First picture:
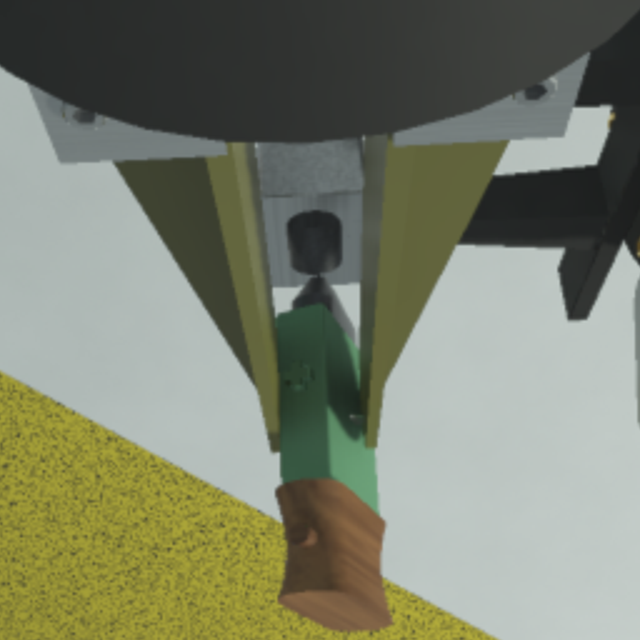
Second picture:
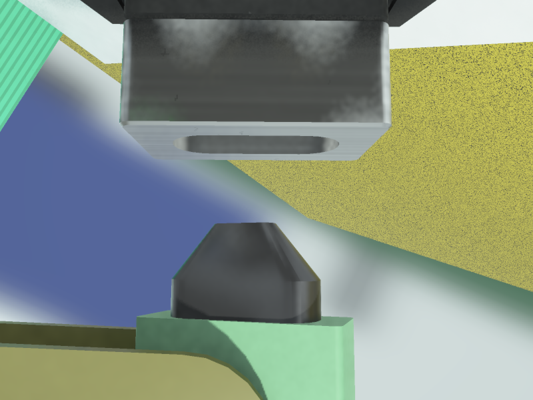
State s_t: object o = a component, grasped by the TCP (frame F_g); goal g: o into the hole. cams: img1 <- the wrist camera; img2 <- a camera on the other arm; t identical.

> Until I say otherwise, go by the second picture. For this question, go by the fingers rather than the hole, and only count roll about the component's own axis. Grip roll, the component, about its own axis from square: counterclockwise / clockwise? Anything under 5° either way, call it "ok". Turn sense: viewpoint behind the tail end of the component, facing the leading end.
Counterclockwise
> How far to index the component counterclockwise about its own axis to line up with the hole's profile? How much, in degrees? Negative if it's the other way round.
-20
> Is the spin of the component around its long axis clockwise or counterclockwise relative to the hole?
Counterclockwise
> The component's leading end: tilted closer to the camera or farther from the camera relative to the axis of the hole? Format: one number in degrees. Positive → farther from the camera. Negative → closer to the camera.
0
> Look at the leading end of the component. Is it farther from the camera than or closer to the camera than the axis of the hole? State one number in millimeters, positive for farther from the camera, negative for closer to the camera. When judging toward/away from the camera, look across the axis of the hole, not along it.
-1.2
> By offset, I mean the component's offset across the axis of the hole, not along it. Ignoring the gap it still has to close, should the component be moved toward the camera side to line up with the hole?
No
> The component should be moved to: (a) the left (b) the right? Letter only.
b
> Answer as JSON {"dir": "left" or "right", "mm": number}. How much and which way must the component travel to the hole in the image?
{"dir": "right", "mm": 1.5}
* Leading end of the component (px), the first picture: [322, 286]
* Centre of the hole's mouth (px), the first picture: [314, 244]
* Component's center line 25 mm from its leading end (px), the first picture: [327, 395]
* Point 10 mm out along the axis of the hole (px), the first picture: [316, 284]
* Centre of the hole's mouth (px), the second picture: [256, 145]
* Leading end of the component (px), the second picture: [244, 223]
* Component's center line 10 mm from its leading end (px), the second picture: [244, 296]
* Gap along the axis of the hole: 11.5 mm
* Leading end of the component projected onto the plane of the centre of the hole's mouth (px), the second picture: [245, 143]
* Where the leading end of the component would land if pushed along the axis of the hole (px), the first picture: [320, 239]
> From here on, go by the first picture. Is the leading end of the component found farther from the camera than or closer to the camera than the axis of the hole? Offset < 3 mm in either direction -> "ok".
ok
